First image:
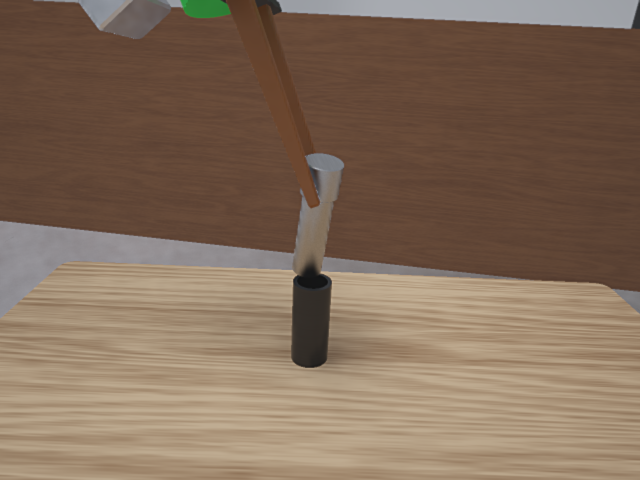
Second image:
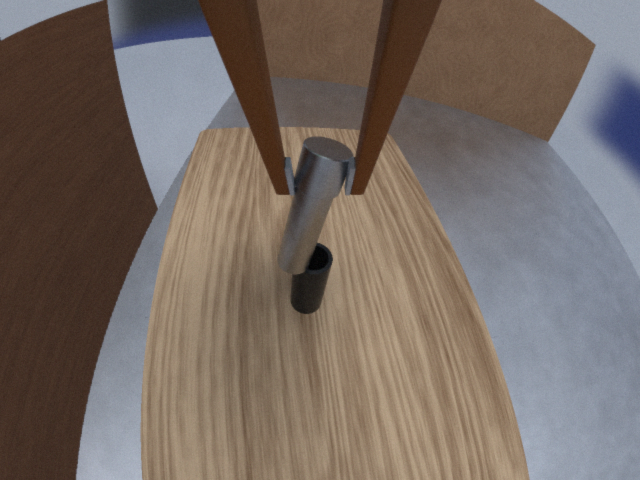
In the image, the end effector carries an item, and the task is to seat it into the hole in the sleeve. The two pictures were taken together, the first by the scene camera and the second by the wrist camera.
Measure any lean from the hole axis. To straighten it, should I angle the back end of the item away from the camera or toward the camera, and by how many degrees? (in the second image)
Toward the camera, 8 degrees

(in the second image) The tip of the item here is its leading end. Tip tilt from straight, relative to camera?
8° toward the camera.

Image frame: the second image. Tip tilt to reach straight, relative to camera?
8° away from the camera.

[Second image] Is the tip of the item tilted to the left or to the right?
The tip is tilted to the left.

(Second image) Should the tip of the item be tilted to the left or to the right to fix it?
The tip should be tilted to the right.

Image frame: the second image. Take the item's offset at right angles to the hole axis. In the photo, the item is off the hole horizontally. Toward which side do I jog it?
The right side

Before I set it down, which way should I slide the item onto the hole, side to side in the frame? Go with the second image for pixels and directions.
Right

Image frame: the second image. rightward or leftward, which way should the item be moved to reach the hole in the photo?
rightward

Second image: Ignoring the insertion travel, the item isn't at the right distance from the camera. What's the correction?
Move it farther from the camera.

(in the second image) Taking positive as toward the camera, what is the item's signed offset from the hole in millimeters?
+7 mm
